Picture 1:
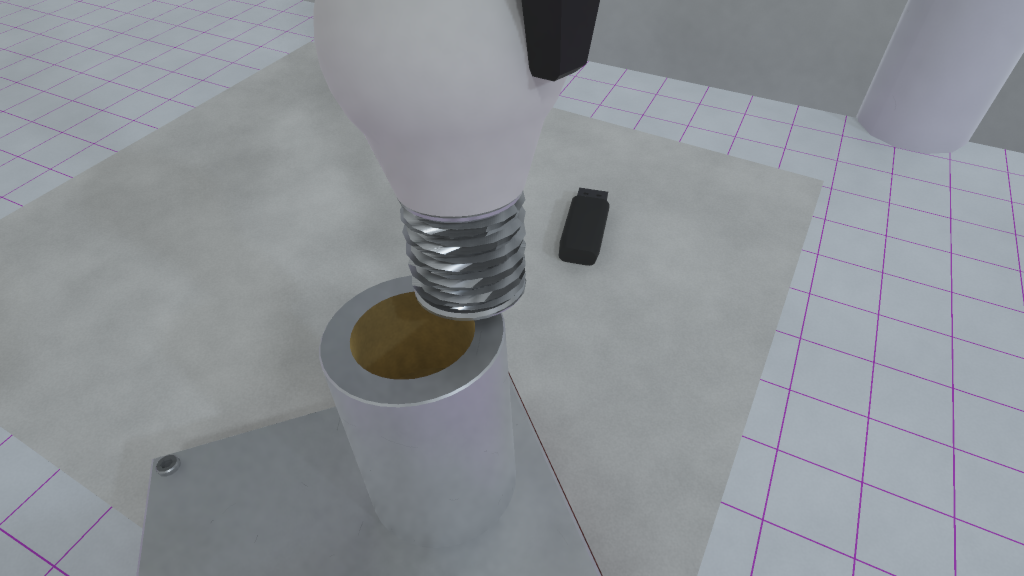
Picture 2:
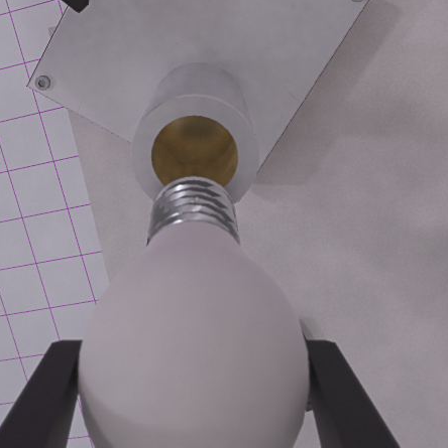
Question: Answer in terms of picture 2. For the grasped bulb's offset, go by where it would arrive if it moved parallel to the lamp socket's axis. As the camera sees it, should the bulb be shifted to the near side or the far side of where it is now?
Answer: the near side
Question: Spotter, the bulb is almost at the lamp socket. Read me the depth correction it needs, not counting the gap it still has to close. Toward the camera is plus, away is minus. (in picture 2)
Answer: +17 mm
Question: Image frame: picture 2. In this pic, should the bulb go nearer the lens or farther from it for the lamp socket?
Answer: Nearer
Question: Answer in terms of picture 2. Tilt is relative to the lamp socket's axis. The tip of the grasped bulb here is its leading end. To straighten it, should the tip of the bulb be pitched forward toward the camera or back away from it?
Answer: The tip should be pitched back away from the camera.
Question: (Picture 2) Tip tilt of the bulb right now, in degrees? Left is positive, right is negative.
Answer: +2°
